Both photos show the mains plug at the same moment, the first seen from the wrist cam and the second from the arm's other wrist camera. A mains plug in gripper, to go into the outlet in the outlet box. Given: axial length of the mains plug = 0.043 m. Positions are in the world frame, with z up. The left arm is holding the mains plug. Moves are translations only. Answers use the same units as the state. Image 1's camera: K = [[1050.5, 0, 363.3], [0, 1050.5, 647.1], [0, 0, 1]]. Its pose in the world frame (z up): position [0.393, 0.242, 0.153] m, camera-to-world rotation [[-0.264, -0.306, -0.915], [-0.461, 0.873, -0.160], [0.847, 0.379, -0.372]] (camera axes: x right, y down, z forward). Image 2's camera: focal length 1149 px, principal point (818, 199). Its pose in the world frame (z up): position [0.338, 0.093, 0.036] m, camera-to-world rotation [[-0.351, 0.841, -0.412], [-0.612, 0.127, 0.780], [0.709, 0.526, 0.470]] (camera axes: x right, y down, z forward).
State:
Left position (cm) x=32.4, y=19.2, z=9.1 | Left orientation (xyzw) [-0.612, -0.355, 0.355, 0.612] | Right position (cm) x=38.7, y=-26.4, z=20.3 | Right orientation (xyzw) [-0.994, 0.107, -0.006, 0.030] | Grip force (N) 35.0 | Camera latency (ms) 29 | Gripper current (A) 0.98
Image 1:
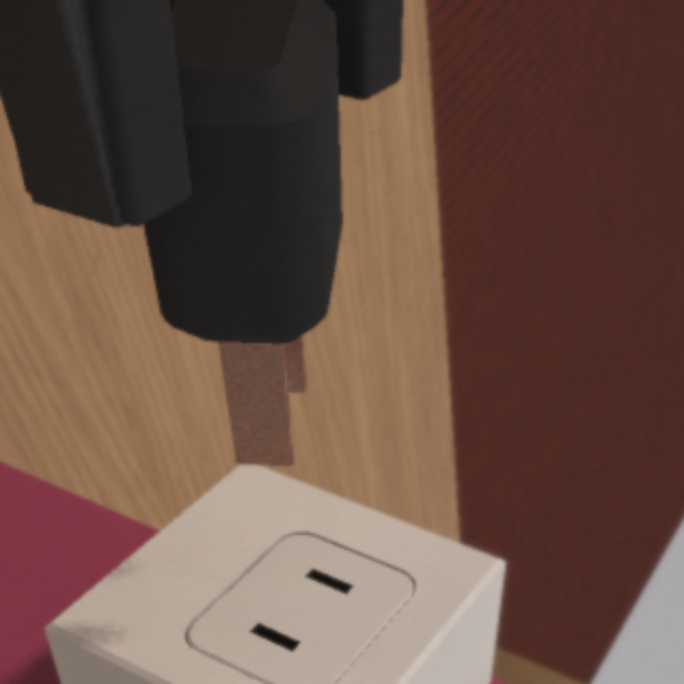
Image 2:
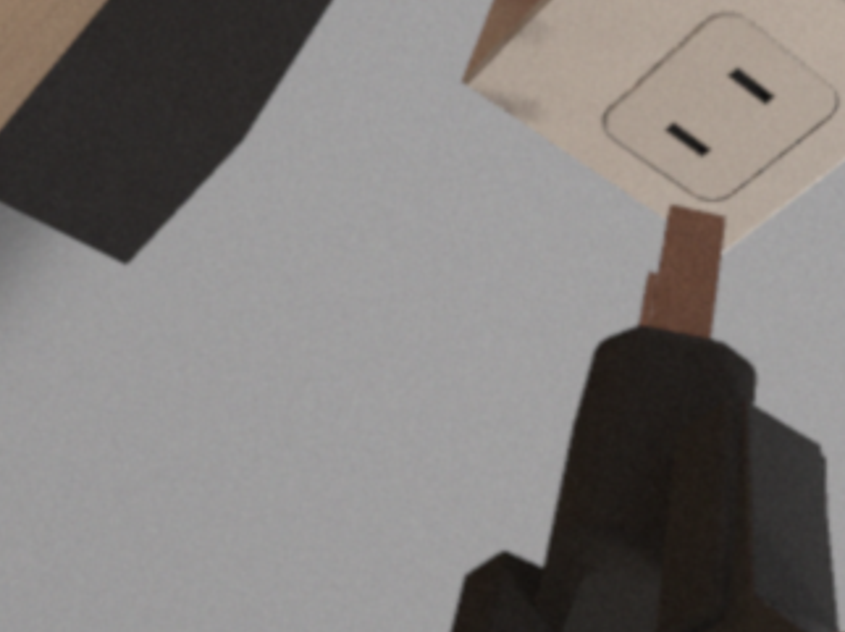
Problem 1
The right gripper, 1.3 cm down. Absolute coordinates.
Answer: x=38.7, y=-26.4, z=19.0
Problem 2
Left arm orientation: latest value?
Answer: [-0.612, -0.355, 0.355, 0.612]
